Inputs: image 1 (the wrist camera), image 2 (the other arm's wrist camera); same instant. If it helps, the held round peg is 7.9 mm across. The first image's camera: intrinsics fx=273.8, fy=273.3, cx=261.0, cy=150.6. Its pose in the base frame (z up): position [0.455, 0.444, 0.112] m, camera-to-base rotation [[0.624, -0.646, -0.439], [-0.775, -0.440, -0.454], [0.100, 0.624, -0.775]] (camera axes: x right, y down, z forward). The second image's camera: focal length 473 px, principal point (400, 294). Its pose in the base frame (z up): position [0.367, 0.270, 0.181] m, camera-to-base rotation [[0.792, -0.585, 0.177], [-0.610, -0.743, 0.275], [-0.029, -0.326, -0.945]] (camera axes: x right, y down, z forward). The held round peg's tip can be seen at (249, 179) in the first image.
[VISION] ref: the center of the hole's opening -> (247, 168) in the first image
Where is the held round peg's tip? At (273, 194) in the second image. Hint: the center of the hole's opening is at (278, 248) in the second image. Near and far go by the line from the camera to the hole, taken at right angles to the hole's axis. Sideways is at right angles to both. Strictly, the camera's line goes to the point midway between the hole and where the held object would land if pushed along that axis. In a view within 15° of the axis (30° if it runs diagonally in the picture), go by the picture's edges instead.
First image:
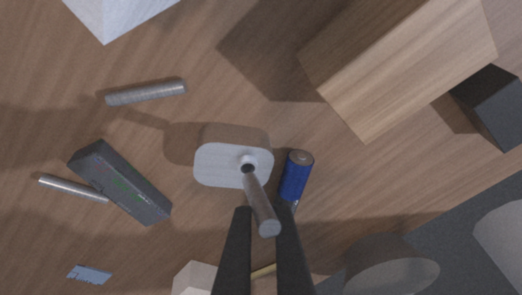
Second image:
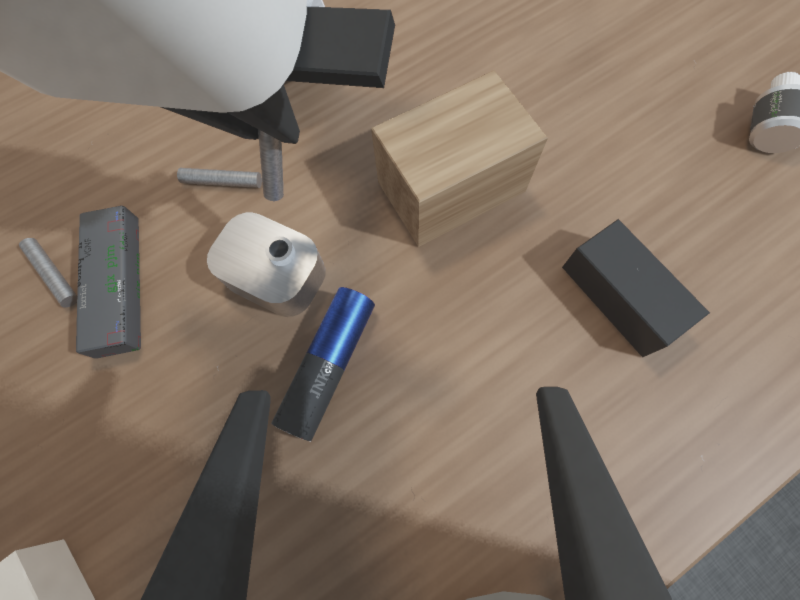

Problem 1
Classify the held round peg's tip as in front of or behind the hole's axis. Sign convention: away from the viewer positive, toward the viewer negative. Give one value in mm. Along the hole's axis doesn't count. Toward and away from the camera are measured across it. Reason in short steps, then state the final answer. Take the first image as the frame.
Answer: The first image: tip at (249, 179), hole at (247, 168)
The second image: tip at (273, 194), hole at (278, 248)
Let g be the gap along the axis, d the offset away from the first image's camera, and s the offset to the right in the first image
s ≈ 0.4 mm
In the first image it looks 5.4 mm out along the axis: 0.68 g + 0.74 d = 5.4
In the second image it looks 19.1 mm out along the axis: 0.49 g - 0.61 d - 0.62 s = 19.1
Solving: g = 22.7 mm, d = -13.5 mm
=> -13.5
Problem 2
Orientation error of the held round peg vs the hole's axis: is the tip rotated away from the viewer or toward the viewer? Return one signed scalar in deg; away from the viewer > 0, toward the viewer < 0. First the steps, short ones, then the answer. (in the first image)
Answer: If it were straight, the held round peg would be seen about 45° from end-on
It's seen about 26° from end-on
Its tail end leans 45 - 26 = 19° toward the viewer, so its tip points away from the viewer
=> 19
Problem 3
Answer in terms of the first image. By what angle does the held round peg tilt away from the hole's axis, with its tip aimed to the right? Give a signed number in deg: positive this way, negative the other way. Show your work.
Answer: Tip at (249, 179)
30 mm back along its center line: (262, 211)
If it were straight, that would be at (254, 232)
The difference has a component of 9.9 px to the right
At about 2.57 px/mm, that's 9.9 / 2.57 = 3.9 mm
Its tail end leans asin(3.9 / 30) = 7° that way, so its tip points to the left
=> -7
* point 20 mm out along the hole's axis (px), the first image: (250, 194)
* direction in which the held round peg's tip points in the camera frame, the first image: [-0.21, -0.31, 0.93]
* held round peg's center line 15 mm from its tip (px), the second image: (271, 163)
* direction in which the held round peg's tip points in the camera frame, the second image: [-0.16, 0.59, 0.79]
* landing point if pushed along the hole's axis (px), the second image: (288, 221)
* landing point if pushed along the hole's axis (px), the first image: (246, 150)
